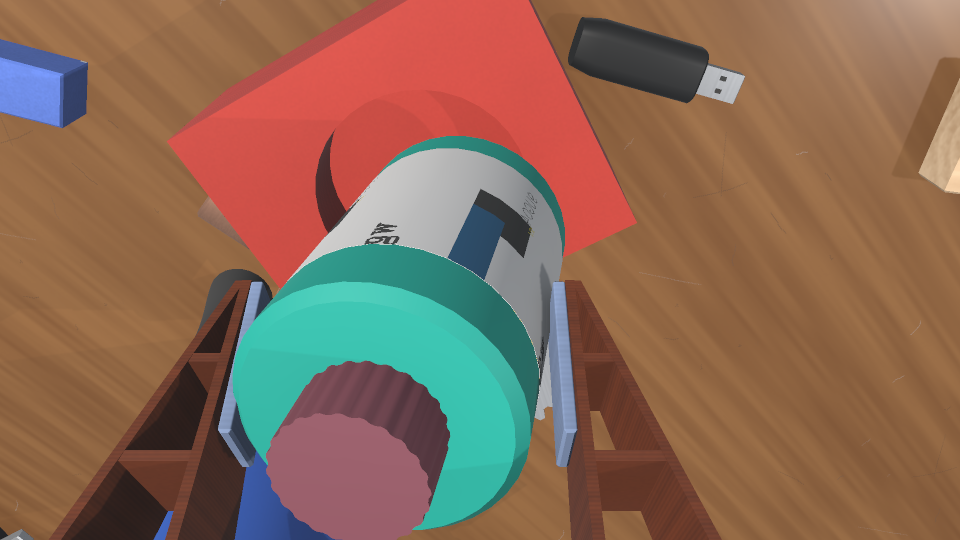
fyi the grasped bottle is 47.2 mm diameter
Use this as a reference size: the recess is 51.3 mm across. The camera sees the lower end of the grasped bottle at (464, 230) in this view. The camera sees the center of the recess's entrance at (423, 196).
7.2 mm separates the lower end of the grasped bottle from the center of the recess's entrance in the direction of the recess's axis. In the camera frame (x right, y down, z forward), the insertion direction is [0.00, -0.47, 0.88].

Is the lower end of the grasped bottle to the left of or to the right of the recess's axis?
right

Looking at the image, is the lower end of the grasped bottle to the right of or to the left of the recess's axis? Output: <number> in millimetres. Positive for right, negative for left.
10.7

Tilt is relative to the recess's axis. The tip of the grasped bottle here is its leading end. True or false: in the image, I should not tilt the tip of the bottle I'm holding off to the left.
False

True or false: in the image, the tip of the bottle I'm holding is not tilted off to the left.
True

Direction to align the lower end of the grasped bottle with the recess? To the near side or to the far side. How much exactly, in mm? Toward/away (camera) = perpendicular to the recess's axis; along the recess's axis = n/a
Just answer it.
4.5 mm to the near side

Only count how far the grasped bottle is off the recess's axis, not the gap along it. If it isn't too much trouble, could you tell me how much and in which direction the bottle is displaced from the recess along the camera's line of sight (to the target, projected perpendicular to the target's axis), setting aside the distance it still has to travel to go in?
4.5 mm away from the camera
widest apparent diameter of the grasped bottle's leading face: 184 px
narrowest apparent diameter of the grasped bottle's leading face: 163 px
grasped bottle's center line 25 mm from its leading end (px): (441, 281)
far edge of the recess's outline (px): (414, 288)
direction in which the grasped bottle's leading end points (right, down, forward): [0.18, -0.45, 0.87]
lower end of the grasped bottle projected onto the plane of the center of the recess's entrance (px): (465, 217)
